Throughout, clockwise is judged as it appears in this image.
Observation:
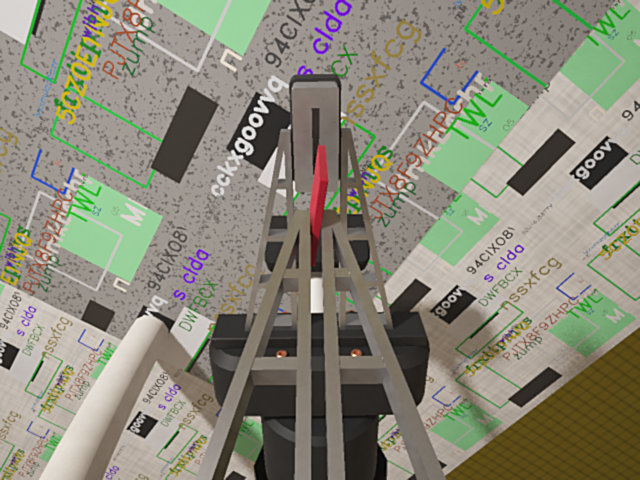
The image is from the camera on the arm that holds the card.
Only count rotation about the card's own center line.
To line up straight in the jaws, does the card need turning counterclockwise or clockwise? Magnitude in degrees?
counterclockwise, 9°
